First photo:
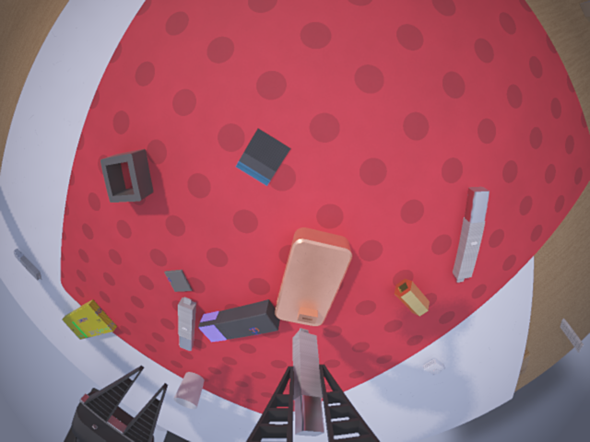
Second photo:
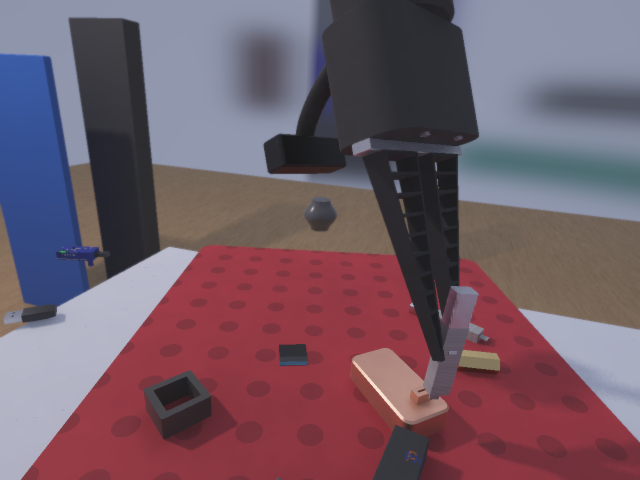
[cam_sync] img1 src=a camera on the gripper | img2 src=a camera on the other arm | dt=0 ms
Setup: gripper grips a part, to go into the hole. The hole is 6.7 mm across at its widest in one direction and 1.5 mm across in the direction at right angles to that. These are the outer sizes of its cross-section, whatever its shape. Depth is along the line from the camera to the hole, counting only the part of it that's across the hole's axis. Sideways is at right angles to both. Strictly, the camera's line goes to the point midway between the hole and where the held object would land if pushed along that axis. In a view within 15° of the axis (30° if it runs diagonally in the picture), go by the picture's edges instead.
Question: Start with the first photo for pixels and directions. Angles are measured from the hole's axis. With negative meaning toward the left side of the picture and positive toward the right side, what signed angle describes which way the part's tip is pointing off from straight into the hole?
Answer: -5°
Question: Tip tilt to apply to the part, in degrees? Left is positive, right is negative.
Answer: -5°
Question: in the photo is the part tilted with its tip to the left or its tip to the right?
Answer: left
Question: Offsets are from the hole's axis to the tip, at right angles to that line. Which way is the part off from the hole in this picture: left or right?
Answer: left
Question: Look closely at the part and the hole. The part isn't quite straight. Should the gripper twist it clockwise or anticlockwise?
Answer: anticlockwise
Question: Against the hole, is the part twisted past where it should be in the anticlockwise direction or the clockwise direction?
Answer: clockwise
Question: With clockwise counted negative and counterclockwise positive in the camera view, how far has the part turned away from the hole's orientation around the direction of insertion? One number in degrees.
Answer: -14°
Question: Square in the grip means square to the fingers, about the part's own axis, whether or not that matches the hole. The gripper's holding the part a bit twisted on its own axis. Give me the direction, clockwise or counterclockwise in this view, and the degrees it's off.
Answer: Clockwise, 31°
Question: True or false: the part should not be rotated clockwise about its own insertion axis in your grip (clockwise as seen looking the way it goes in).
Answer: True
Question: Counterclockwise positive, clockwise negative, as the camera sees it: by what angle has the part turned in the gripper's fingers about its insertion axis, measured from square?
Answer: -31°
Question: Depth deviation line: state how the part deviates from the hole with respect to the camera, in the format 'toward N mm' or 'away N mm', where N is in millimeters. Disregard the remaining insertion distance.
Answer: away 9.3 mm
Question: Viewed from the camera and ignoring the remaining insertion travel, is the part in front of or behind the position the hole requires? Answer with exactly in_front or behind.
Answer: behind
